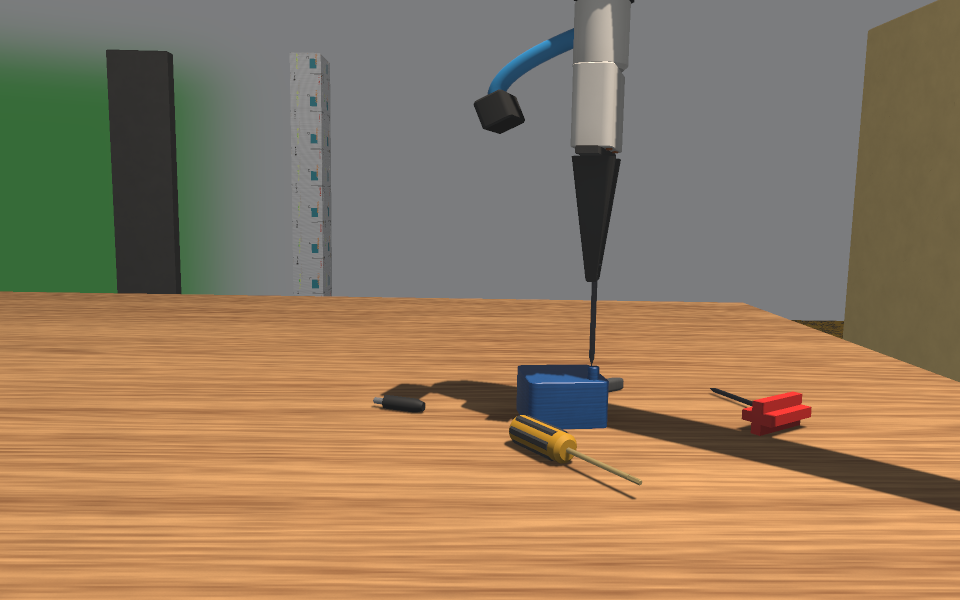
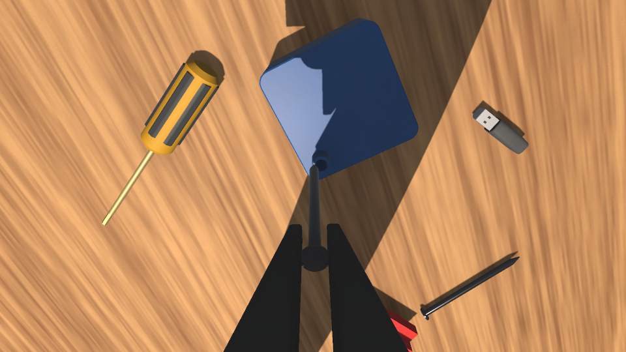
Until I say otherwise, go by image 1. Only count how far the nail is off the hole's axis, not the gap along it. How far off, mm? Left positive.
1.6 mm
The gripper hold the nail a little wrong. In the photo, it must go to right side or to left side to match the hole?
Right side
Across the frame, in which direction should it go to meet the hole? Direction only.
right
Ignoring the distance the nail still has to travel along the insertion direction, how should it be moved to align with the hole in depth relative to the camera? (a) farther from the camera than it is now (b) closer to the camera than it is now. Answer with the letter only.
a
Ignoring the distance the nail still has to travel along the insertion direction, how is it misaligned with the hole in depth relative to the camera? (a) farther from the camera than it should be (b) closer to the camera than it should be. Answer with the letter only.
b
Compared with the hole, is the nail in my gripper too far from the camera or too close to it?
It's too close to the camera.
